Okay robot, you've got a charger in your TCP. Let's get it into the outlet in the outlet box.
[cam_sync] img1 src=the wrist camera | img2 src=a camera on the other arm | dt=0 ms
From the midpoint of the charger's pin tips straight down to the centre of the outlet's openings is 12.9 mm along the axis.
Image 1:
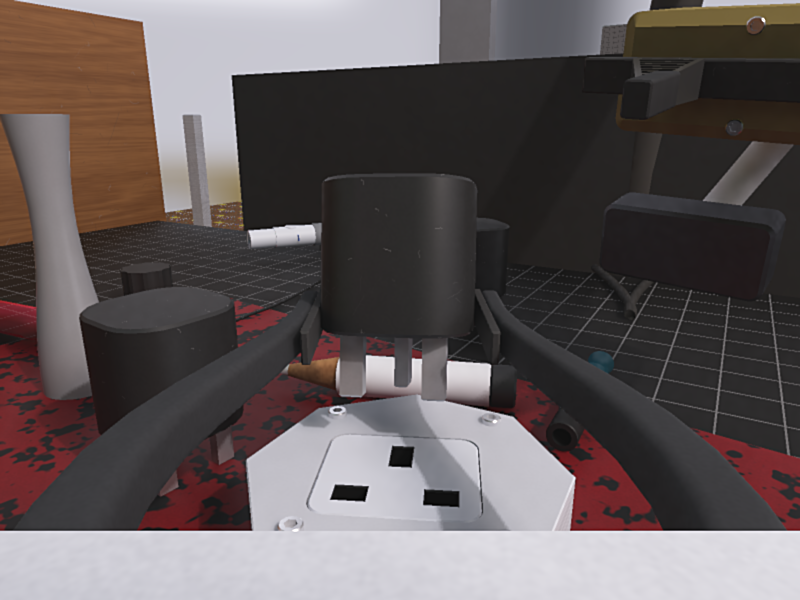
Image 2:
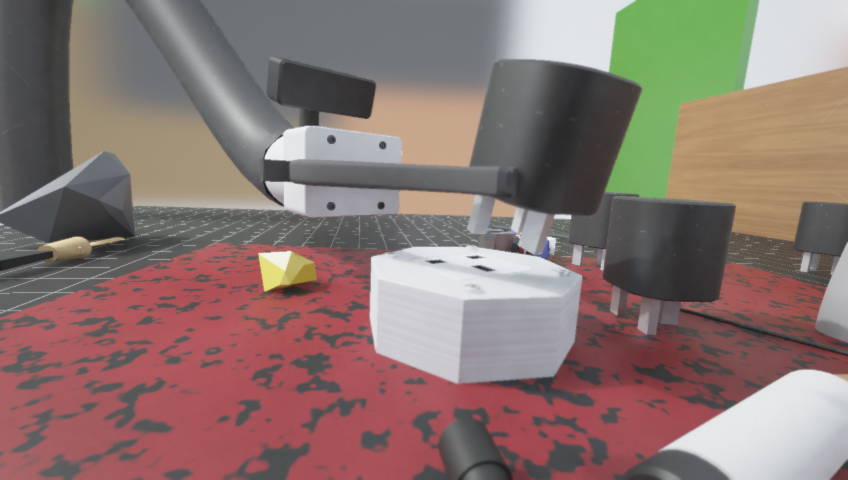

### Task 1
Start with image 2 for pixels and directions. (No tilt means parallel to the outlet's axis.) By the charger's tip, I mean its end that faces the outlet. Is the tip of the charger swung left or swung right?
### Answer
It's swung left.

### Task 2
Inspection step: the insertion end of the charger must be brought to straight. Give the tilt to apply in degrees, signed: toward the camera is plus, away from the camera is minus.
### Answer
9°

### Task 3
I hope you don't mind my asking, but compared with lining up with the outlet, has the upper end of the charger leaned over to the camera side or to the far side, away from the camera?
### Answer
Camera side

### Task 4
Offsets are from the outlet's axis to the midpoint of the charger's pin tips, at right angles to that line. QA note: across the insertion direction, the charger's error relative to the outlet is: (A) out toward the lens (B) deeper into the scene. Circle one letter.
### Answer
A

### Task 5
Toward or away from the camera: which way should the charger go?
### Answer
Away from the camera

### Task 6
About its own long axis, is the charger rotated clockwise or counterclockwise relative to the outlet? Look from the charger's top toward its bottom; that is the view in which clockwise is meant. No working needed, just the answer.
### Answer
clockwise
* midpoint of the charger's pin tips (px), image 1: [398, 390]
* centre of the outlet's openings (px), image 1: [399, 472]
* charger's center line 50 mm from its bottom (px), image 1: [401, 212]
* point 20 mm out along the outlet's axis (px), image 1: [398, 401]
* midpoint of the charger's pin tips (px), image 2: [515, 241]
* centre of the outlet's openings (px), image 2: [471, 264]
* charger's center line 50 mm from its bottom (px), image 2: [557, 98]
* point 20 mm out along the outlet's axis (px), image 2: [474, 216]
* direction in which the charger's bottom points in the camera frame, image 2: [-0.19, 0.92, 0.34]
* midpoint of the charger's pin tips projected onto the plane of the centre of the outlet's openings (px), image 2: [512, 275]
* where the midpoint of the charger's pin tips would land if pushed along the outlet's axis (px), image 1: [398, 430]

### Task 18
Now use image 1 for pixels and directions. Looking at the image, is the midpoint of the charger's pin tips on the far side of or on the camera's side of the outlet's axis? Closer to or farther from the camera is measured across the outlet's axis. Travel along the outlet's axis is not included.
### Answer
far side

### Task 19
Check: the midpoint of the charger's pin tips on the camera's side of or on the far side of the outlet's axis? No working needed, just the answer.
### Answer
far side
